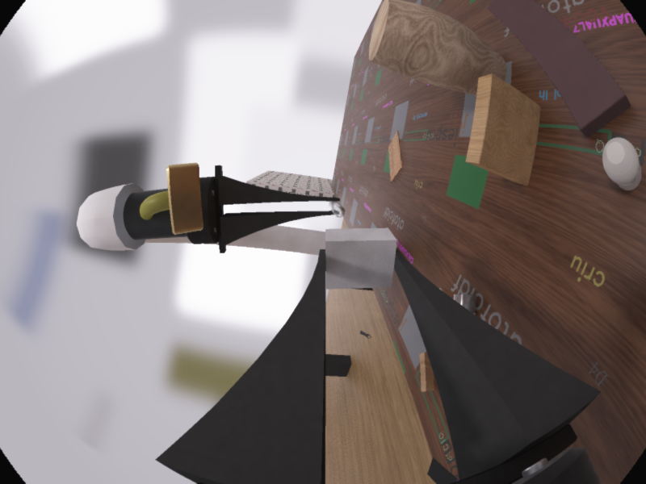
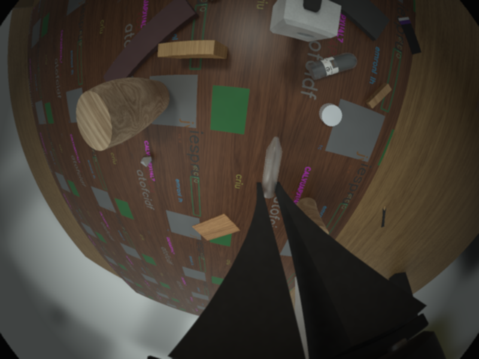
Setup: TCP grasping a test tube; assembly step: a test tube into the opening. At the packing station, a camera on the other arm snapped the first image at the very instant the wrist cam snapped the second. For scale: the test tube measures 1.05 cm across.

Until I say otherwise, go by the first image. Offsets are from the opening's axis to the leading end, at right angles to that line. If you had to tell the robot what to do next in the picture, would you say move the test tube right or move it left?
I'd say move it right.
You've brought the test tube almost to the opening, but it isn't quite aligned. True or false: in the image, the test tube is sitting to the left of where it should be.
True
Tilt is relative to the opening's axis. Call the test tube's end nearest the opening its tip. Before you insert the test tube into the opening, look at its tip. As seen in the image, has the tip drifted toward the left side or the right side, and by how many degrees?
The right side, 8 degrees
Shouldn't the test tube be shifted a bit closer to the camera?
No
